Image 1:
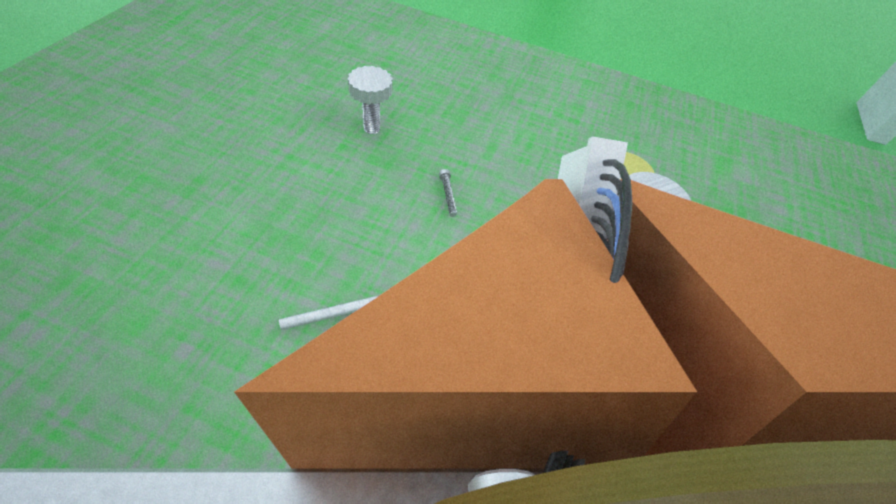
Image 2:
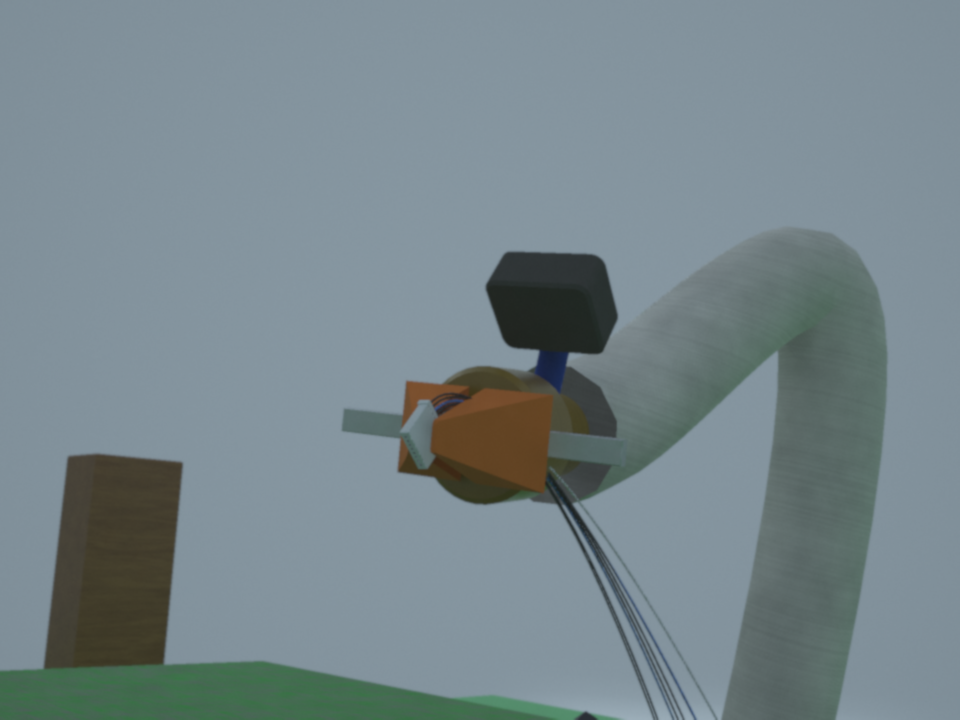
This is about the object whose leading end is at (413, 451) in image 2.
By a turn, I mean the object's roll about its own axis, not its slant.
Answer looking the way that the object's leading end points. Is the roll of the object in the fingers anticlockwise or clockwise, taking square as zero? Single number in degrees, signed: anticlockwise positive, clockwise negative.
-9

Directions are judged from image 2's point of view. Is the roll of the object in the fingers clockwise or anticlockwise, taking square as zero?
anticlockwise
